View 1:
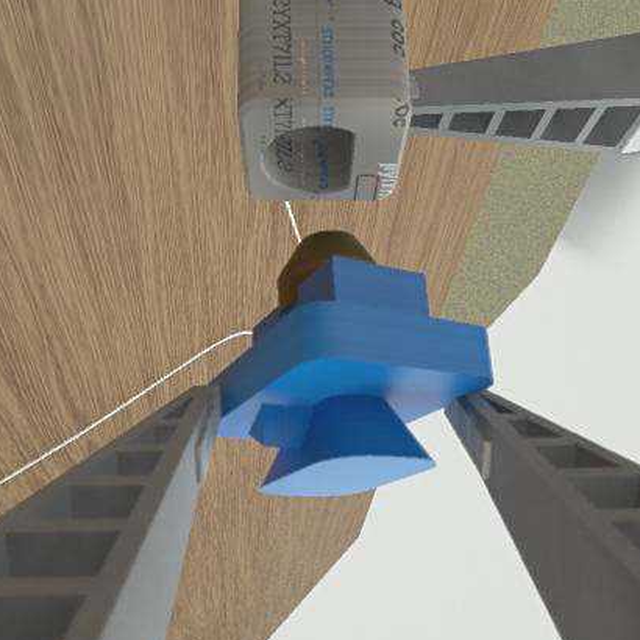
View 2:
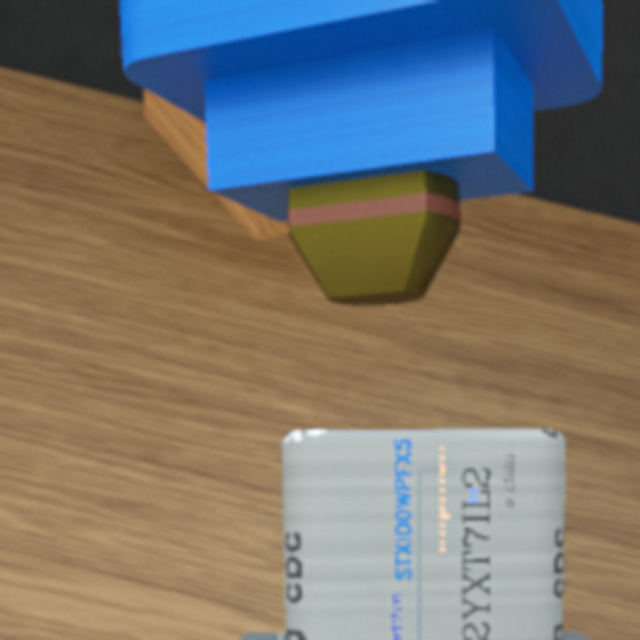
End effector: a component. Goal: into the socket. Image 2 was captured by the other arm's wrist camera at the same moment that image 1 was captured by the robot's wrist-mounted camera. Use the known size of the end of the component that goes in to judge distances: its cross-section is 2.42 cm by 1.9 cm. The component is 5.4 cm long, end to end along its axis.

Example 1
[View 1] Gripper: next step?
Twist the component 26° counterclockwise, as seen from its tail end. Move the component 1.9 mm left and 3.7 mm toward the camera. Then guide it straight in.
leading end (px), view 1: [328, 245]
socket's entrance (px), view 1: [317, 162]
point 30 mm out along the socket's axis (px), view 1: [320, 279]
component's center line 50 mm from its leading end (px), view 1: [342, 459]
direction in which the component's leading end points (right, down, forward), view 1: [-0.05, -0.95, 0.30]
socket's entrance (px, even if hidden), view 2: [400, 438]
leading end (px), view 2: [375, 298]
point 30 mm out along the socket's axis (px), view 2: [398, 226]
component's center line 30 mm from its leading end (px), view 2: [371, 73]
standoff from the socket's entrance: 19.6 mm
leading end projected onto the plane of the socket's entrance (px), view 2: [377, 437]
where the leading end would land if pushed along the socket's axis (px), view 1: [326, 171]
